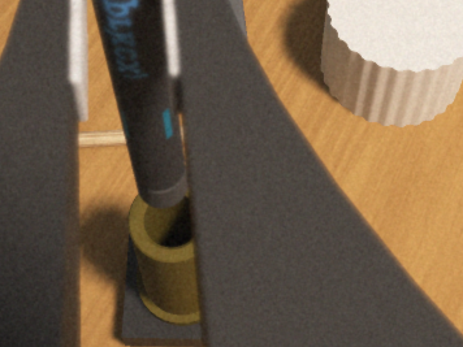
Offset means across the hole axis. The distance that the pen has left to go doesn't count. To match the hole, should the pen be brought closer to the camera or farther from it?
Farther
